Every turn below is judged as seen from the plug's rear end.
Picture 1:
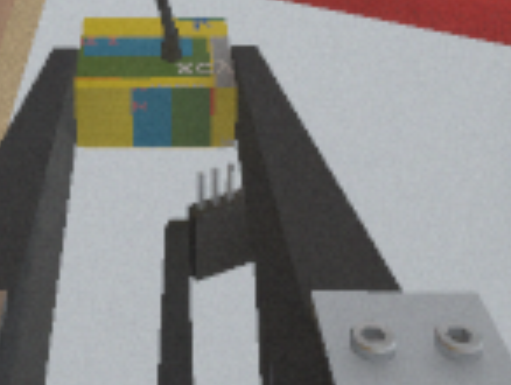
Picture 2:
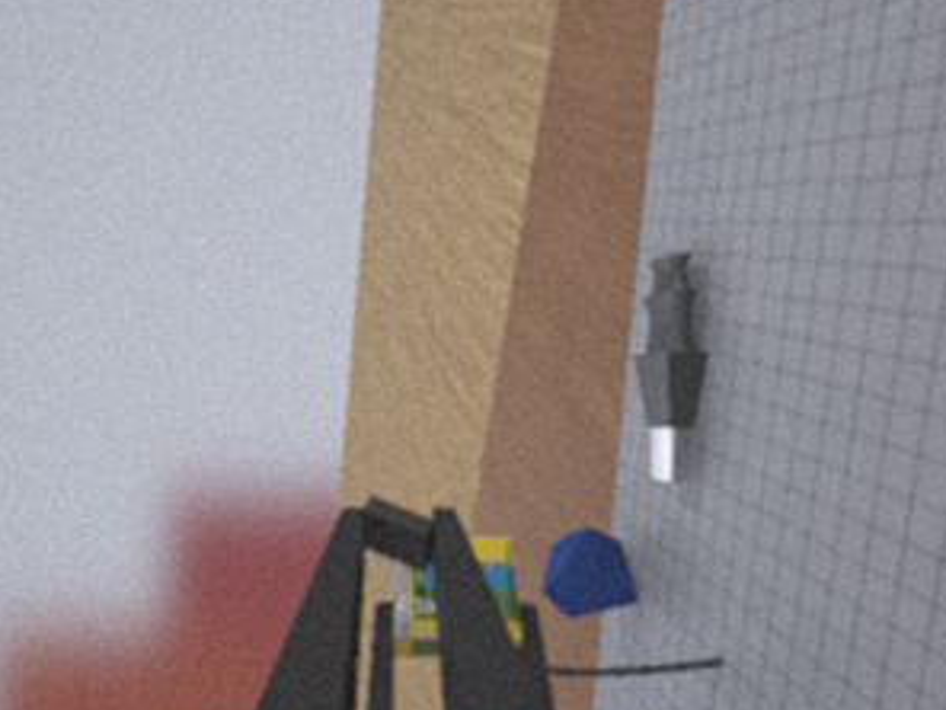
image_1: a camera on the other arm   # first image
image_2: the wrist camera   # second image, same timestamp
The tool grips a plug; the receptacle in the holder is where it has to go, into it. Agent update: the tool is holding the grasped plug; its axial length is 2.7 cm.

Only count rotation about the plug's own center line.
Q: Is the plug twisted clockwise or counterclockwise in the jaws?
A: clockwise

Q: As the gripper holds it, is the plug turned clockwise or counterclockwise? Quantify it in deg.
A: clockwise, 24°
